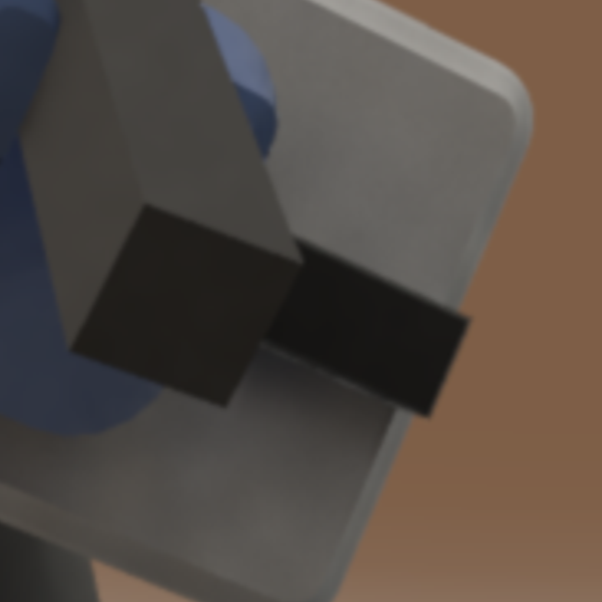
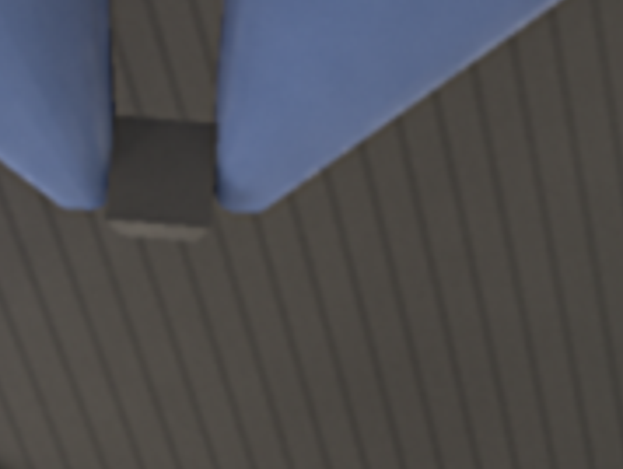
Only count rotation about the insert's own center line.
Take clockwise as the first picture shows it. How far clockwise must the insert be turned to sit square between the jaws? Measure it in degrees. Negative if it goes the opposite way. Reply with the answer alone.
4
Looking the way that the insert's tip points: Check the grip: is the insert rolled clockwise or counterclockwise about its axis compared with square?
Clockwise
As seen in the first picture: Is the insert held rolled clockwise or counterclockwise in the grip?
Counterclockwise
